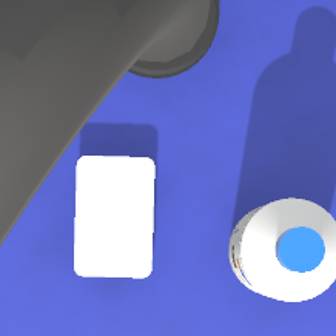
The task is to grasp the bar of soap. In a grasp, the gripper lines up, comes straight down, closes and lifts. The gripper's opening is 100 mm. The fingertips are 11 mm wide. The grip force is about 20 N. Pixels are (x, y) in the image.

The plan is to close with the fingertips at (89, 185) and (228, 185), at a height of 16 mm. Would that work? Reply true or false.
false
